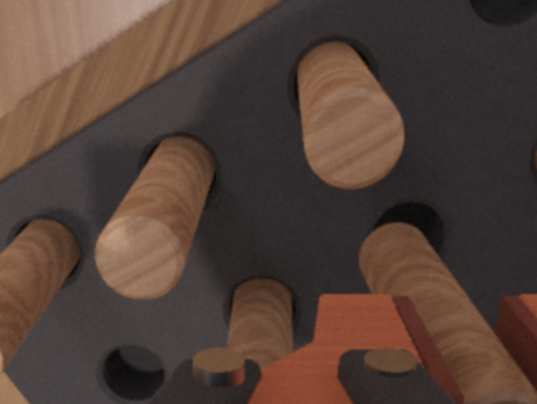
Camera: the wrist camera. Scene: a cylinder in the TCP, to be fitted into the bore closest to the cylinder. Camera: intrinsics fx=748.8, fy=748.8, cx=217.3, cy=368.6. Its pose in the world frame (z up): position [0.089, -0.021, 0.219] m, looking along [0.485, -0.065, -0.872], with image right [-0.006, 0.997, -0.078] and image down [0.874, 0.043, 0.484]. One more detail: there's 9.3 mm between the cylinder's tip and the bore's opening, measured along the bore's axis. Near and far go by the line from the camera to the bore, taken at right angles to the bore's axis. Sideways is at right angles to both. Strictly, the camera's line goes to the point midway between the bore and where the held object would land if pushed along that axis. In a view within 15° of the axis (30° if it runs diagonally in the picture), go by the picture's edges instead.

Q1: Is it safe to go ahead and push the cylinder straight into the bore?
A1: Not yet. Tilt the cylinder's rear end 4 degrees left and 2 degrees closer to the camera, pivoting on its tip. Shift the cylinder 3 mm right and 2 mm farther from the camera. Then slide it straight in.
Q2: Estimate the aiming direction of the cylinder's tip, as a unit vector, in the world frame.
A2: [0.00, -0.08, -1.00]
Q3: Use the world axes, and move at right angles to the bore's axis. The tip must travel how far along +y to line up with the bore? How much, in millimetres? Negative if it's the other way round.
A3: 4
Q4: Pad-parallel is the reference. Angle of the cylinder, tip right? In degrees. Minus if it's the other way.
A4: 0
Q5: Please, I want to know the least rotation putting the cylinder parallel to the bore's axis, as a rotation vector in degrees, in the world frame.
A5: [4, 0, 0]
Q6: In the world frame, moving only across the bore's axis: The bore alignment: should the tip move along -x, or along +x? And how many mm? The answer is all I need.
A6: +x, 1 mm
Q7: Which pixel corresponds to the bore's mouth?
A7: (408, 238)
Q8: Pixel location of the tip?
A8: (392, 254)
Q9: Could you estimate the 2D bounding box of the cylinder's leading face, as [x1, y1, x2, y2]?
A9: [363, 226, 421, 281]
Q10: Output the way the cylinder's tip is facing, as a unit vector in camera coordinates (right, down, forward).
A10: [0.00, -0.49, 0.87]
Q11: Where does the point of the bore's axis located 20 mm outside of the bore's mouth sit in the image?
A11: (428, 284)
